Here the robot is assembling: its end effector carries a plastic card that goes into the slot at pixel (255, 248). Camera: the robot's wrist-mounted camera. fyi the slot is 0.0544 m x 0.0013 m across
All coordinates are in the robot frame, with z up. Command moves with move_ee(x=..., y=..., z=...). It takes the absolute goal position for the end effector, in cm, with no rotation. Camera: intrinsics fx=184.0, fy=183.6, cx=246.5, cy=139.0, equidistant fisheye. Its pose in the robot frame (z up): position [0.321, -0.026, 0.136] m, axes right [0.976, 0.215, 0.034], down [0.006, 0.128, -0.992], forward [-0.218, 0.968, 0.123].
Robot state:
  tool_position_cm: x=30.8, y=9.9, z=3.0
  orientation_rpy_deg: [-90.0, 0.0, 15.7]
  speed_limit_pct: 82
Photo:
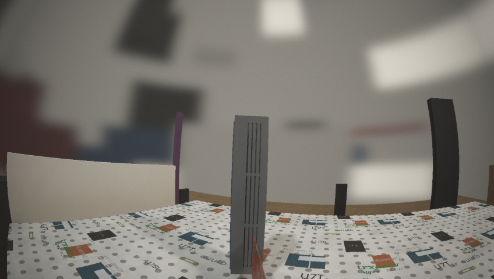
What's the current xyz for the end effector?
x=30.8, y=9.9, z=3.0
